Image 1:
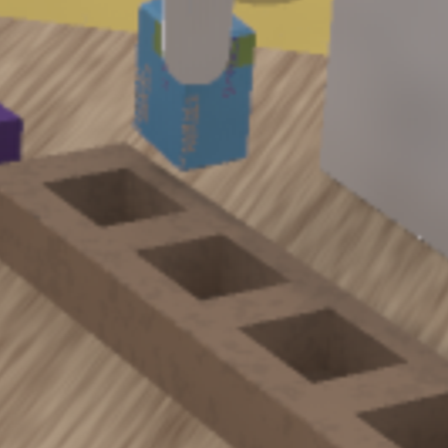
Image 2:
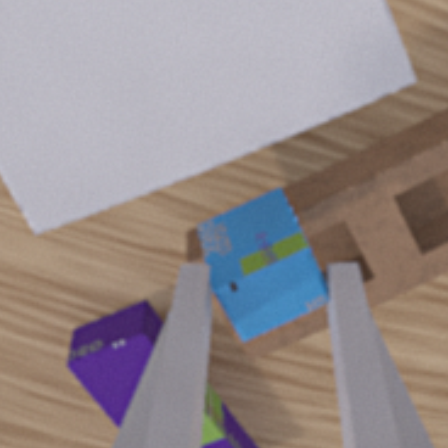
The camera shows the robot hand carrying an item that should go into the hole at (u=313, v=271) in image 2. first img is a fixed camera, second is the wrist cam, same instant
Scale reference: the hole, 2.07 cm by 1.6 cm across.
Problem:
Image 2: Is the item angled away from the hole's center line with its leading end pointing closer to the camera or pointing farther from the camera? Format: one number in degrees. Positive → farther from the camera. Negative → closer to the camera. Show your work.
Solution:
If it were straight, the item would be seen about 31° from end-on
It's seen about 32° from end-on
Its rear end leans 32 - 31 = 1° farther from the camera, so its leading end points closer to the camera
Final answer: -1

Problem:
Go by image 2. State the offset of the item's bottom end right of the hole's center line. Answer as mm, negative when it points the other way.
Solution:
-10.1

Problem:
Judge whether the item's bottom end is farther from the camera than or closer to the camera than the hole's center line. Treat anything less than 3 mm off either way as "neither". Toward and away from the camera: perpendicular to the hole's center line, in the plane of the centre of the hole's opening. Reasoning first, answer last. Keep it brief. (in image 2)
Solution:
Image 2: leading end at (250, 229), hole at (313, 271)
Image 1: leading end at (189, 146), hole at (114, 196)
Let g be the gap along the axis, d the offset away from image 2's camera, and s the offset to the right in image 2
s ≈ -10.1 mm
In image 2 it looks -10.5 mm out along the axis: 0.56 g + 0.82 d + 0.04 s = -10.5
In image 1 it looks 8.5 mm out along the axis: 0.93 g - 0.09 d - 0.36 s = 8.5
Solving: g = 3.8 mm, d = -14.9 mm
Final answer: closer

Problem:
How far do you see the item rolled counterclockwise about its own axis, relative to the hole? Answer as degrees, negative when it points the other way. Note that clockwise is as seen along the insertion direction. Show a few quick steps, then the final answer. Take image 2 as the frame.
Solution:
Across its leading end, its midline runs from (213, 245) to (288, 211)
Matched to the hole, that would run from (214, 247) to (287, 210)
So it's rolled about 2° clockwise
Final answer: -2

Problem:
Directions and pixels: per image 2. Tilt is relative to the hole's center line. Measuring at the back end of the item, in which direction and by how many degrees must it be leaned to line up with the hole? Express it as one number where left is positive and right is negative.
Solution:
+6°

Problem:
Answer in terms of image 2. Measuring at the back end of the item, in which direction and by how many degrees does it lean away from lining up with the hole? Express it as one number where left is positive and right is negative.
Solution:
-6°

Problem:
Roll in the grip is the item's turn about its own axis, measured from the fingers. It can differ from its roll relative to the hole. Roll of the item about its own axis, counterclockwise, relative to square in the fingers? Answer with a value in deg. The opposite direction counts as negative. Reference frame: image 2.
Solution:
23
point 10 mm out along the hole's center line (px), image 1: (116, 137)
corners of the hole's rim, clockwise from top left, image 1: (40, 183), (126, 167), (189, 210), (100, 227)
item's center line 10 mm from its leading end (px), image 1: (192, 90)
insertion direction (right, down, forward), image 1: [0.01, 0.85, 0.52]
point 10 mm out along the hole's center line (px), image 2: (320, 299)
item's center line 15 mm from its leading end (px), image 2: (266, 272)
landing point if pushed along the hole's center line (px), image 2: (249, 219)
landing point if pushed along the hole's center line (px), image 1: (188, 168)

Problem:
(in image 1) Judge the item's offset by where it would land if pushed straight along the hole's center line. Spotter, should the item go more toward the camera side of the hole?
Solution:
Yes

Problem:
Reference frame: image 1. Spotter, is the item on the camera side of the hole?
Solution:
No
